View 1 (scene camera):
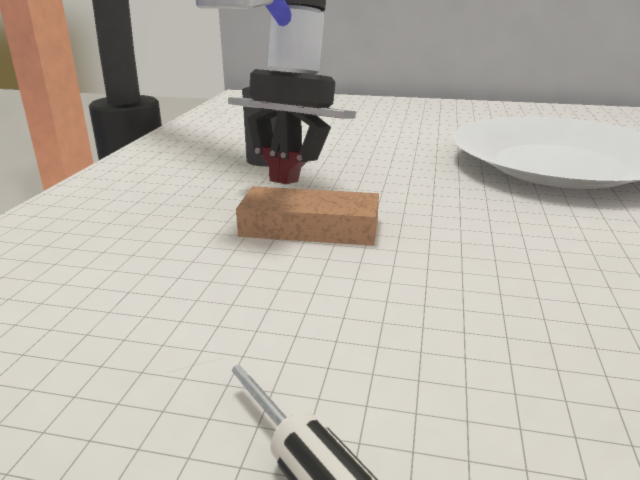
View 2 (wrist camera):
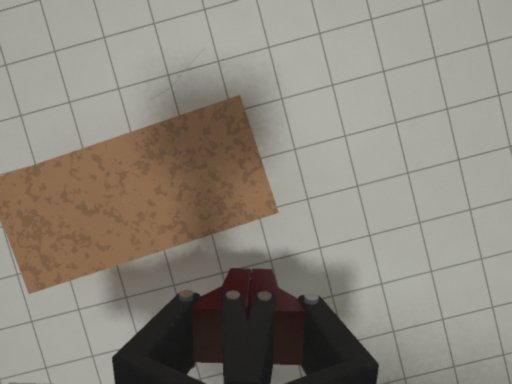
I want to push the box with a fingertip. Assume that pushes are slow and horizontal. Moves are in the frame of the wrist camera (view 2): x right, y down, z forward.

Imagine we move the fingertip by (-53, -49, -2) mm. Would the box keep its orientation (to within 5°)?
No.

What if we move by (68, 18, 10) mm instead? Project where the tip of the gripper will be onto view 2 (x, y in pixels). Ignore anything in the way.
(409, 326)
